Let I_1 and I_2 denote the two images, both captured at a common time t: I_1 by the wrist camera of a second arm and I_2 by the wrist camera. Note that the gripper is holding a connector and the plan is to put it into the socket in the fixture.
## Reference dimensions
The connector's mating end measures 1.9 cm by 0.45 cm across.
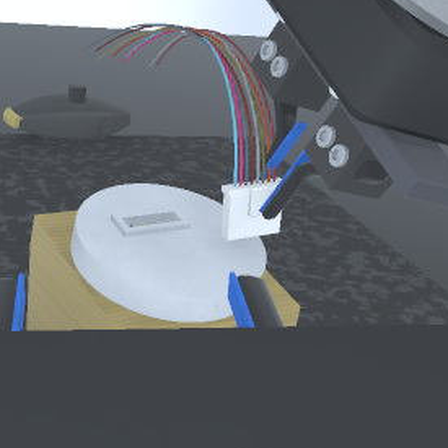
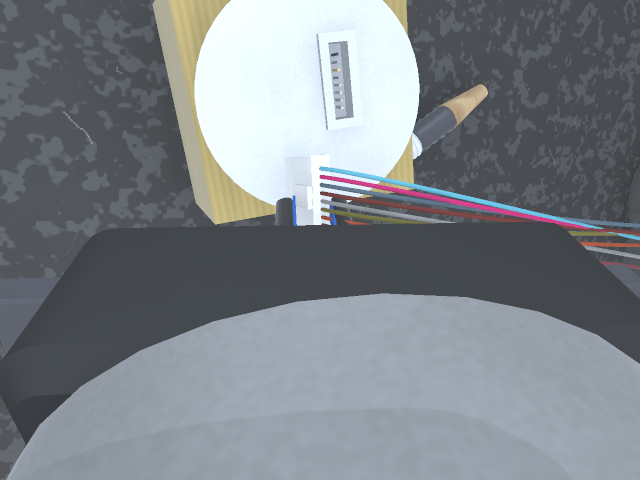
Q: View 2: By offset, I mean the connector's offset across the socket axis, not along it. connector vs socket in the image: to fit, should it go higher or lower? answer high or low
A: high
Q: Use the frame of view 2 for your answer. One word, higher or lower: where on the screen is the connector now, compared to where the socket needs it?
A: lower
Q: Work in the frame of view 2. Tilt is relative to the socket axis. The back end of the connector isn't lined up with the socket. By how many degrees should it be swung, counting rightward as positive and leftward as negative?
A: -13°
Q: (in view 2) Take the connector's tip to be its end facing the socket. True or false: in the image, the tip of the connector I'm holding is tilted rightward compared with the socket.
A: False
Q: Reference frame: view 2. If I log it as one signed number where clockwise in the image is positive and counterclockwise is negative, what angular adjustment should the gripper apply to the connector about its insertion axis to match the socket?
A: -7°
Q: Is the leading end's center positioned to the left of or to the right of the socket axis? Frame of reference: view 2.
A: left
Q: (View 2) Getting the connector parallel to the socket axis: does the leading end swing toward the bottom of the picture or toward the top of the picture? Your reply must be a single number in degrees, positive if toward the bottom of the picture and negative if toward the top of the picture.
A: -7
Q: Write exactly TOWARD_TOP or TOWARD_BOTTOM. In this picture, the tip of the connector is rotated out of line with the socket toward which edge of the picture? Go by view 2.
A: TOWARD_BOTTOM
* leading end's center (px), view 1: (250, 234)
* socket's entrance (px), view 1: (151, 219)
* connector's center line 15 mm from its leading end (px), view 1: (254, 191)
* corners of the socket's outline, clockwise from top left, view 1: (121, 217), (173, 211), (181, 220), (128, 227)
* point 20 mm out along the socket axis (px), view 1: (165, 165)
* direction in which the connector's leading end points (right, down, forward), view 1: [-0.01, 0.85, 0.53]
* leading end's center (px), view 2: (293, 191)
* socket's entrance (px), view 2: (341, 81)
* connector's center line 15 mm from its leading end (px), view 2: (317, 196)
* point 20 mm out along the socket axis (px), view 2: (366, 80)
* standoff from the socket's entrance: 0.002 m
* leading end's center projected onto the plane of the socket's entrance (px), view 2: (292, 189)
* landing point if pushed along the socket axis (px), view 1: (248, 240)
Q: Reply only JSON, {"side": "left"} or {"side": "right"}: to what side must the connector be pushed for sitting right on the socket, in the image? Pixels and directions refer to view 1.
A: {"side": "left"}
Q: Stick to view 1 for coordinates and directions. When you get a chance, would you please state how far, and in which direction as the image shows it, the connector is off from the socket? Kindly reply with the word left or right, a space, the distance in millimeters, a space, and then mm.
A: right 32 mm
